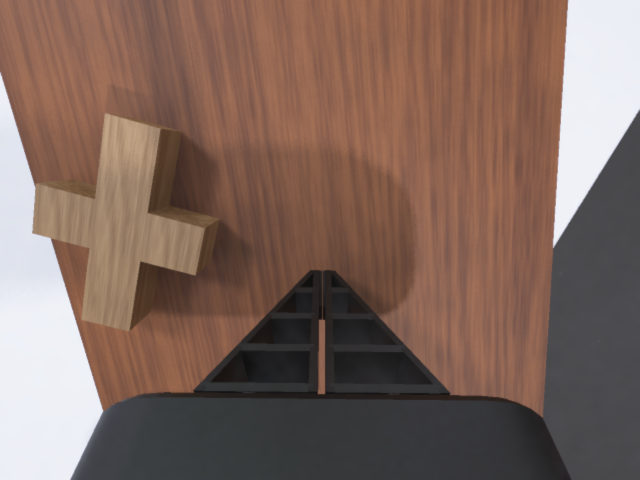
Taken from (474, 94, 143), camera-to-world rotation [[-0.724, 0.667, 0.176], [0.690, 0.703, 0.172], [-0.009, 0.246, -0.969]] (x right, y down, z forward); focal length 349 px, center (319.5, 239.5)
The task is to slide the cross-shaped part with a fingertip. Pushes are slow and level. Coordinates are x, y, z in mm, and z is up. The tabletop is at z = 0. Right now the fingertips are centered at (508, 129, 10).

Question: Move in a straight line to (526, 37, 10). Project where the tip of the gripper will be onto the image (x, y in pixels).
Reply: (112, 136)

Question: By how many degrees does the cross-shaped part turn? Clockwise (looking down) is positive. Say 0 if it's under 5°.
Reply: -51

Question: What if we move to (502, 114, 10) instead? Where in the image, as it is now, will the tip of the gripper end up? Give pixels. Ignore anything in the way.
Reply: (306, 241)

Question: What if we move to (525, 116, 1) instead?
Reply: (272, 273)

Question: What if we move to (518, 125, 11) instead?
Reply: (297, 286)

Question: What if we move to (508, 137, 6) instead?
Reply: (334, 285)
